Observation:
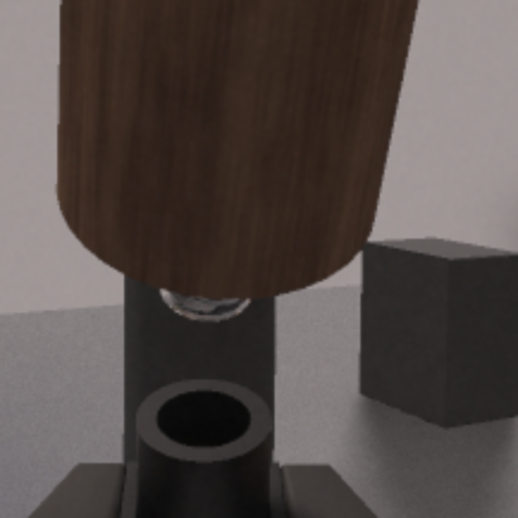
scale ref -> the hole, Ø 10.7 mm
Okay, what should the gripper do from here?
Tilt the gripped component's back end 4° to the left and 14° away from the viewer, pivoting on its tip. Move the gripped component 2.8 mm away from the viewer. Then slide it straight in.
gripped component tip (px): [205, 289]
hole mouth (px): [203, 418]
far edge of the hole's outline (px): [203, 390]
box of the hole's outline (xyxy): [156, 390, 250, 447]
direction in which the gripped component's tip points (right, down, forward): [-0.08, 0.80, 0.59]
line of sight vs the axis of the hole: 54°
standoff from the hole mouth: 18.0 mm
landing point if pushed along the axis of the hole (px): [205, 433]
